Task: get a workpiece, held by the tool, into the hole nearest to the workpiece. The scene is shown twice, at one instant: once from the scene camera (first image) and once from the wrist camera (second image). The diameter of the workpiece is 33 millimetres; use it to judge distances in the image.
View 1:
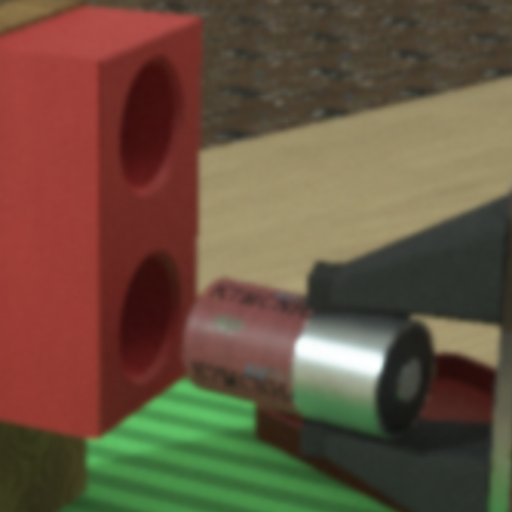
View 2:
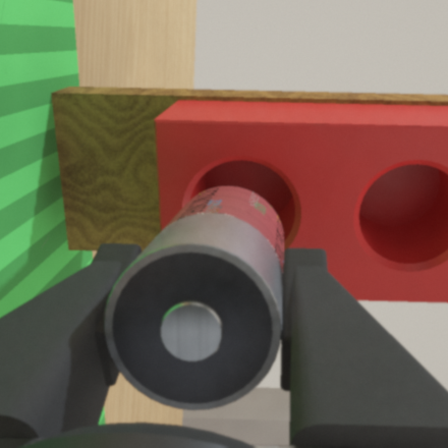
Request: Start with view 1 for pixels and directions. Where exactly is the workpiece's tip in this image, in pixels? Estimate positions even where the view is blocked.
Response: (214, 334)

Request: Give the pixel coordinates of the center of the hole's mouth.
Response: (150, 317)

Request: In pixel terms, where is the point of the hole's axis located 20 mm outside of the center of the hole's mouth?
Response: (213, 328)

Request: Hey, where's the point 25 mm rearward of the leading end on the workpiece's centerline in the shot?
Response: (290, 352)

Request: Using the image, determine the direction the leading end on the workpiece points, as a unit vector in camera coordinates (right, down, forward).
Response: [-0.76, -0.20, 0.62]

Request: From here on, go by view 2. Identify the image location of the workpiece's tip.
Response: (228, 240)

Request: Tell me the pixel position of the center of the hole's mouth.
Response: (241, 213)

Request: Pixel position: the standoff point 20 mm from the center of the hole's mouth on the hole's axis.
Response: (235, 237)

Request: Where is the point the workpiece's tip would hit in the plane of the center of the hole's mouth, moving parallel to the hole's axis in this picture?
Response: (235, 216)

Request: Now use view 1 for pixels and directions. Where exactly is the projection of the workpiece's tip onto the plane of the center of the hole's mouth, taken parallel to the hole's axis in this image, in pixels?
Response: (152, 323)

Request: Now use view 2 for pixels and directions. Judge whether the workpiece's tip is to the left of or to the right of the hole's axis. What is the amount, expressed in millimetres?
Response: 1.8 mm left

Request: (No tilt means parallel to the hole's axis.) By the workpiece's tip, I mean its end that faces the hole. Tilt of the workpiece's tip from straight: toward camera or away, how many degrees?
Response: Away, 8°

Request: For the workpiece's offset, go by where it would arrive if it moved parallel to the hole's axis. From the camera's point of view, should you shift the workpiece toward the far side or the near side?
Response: The near side

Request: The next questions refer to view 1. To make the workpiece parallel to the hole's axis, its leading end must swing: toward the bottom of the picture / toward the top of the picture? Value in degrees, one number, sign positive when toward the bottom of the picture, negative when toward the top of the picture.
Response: 3

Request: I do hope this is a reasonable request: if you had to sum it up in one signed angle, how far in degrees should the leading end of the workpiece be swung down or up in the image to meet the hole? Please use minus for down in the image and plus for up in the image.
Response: -3°
